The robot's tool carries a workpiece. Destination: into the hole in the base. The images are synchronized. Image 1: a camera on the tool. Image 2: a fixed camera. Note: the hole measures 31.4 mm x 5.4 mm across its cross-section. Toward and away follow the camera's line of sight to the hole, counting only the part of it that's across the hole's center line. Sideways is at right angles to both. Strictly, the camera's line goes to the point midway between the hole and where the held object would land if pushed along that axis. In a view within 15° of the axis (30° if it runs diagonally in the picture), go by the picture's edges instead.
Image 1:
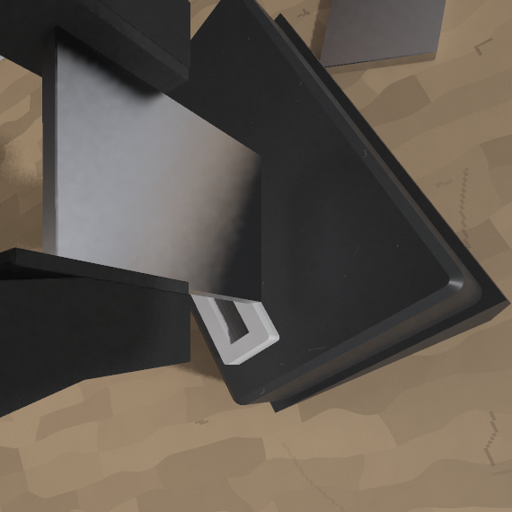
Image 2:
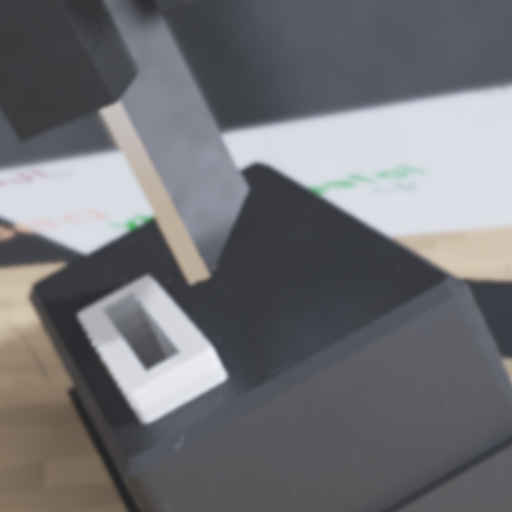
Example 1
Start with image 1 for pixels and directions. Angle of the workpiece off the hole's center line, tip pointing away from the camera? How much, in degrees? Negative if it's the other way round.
0
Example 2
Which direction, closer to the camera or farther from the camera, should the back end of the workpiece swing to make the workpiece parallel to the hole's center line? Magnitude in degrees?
0 degrees
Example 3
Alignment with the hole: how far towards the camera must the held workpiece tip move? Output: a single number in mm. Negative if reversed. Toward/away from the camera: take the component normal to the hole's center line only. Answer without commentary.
-10.6
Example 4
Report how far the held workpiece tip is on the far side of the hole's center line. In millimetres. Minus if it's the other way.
-10.6
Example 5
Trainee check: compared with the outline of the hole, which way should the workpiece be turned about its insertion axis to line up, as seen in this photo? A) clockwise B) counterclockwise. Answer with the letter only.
B
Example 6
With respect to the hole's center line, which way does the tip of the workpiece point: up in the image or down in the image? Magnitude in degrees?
0 degrees
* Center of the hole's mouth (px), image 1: [211, 282]
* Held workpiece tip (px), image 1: [254, 231]
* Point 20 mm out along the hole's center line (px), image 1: [155, 270]
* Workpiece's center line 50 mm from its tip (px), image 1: [52, 151]
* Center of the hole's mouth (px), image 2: [138, 329]
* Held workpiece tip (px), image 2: [221, 234]
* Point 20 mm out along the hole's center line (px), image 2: [75, 209]
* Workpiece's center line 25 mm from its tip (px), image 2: [143, 81]
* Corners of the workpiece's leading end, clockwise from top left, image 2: [231, 196], [249, 189], [210, 278], [190, 284]
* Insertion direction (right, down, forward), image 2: [0.45, 0.87, 0.19]
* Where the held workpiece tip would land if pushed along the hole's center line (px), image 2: [241, 273]
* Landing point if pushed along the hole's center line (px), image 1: [270, 237]
